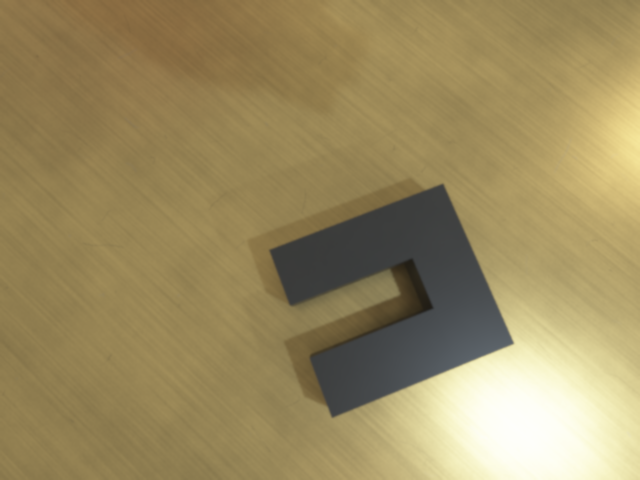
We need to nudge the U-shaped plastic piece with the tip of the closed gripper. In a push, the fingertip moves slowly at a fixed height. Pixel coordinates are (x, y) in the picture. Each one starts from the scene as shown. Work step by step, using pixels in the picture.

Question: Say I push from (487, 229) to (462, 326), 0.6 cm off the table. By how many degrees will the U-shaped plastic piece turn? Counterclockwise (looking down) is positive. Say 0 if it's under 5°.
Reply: Center of mass: (393, 294)
Looking along the push, its line passes 3.5 cm left of the center of mass.
Pushing on the left turns it clockwise.
Answer: -24

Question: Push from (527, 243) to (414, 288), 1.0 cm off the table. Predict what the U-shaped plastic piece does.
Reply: Center of mass: (393, 294)
Looking along the push, its line passes 0.1 cm left of the center of mass.
That leaves almost no lever to turn it.
Answer: It slides along with almost no turn.
